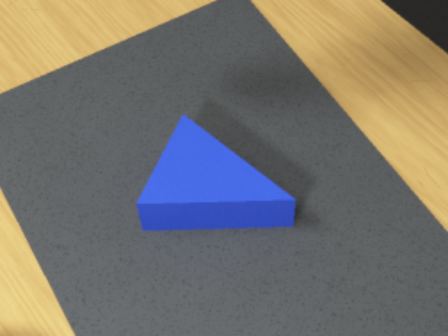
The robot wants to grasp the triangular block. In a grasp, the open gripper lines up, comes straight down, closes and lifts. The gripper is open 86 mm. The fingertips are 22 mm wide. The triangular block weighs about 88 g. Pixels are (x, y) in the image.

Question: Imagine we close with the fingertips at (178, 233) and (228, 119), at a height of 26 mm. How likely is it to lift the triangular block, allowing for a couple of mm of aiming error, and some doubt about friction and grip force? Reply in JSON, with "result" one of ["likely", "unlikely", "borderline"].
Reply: {"result": "likely"}
